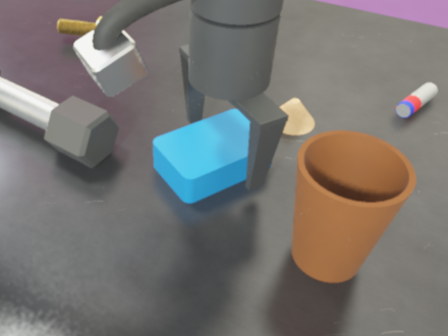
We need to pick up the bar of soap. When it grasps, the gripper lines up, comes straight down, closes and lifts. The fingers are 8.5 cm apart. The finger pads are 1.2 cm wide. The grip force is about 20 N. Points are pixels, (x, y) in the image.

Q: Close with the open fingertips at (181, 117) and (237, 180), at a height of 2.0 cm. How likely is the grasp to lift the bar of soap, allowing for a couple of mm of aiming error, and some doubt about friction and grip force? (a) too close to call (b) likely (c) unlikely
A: b
